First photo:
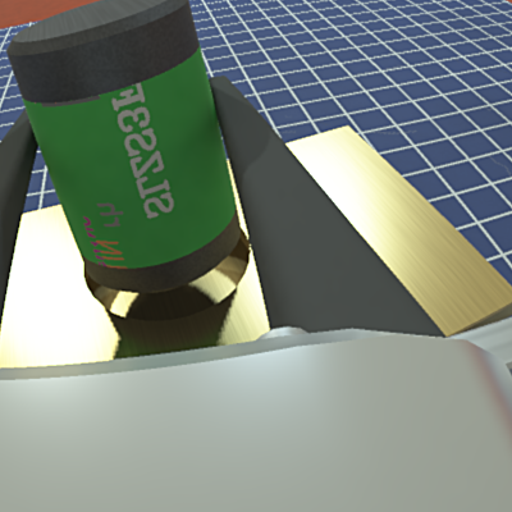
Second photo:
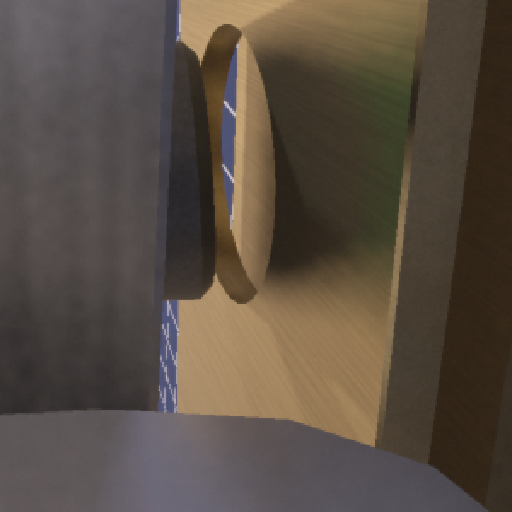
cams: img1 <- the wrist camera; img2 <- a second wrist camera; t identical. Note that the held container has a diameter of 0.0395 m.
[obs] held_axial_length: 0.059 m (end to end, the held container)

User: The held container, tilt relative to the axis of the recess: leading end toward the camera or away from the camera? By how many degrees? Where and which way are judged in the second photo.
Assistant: 10 deg toward
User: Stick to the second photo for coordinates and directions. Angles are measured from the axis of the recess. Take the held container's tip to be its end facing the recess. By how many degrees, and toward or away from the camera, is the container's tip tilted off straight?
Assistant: 10 degrees, toward the camera.
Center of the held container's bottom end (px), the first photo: [163, 246]
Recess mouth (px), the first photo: [165, 255]
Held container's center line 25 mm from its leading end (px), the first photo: [136, 157]
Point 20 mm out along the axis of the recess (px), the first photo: [152, 193]
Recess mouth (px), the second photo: [227, 164]
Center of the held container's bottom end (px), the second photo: [202, 169]
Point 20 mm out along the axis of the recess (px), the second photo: [97, 172]
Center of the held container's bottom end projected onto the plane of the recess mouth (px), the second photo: [228, 167]
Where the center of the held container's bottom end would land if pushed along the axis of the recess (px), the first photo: [165, 258]
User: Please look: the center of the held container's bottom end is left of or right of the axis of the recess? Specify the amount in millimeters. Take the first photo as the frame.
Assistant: 0 mm
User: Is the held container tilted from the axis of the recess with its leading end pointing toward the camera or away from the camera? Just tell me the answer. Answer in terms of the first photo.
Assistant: Toward
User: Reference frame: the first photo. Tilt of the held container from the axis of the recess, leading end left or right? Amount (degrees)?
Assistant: 4 deg right
